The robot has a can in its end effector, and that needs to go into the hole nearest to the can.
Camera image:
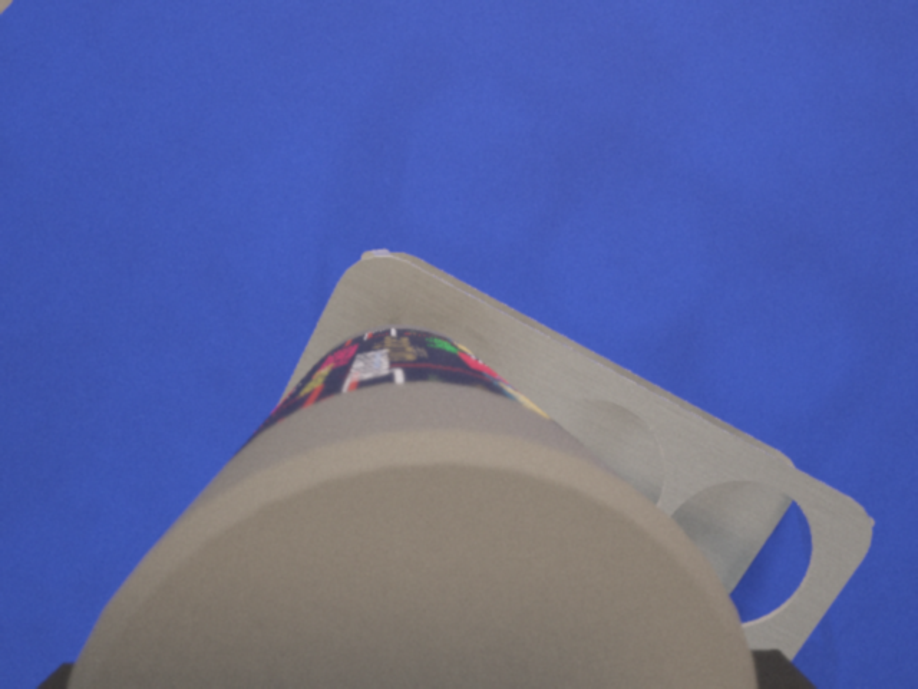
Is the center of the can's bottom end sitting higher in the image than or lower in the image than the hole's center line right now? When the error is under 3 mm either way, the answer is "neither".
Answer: neither
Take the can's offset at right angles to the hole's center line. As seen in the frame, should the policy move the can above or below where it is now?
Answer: Below
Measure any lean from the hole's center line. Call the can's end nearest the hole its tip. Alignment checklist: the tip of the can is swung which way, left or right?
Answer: left
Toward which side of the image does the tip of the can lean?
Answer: Left
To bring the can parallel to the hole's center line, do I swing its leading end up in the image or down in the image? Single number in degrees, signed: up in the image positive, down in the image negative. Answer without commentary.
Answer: 4
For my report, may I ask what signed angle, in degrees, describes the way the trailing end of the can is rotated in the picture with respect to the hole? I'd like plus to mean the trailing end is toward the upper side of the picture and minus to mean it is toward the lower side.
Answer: +4°
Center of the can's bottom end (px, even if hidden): (399, 426)
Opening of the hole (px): (423, 397)
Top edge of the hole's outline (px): (422, 312)
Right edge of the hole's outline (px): (508, 396)
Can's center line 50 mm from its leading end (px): (404, 482)
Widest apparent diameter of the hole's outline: 170 px
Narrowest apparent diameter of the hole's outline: 164 px
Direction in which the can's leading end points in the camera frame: [-0.12, -0.12, 0.99]
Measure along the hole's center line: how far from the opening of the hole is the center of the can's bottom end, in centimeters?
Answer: Hard to tell when looking along the axis: roughly 2.40 to 4.60 cm. A look from the side would help.
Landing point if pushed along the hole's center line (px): (409, 391)
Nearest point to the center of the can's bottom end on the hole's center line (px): (416, 432)
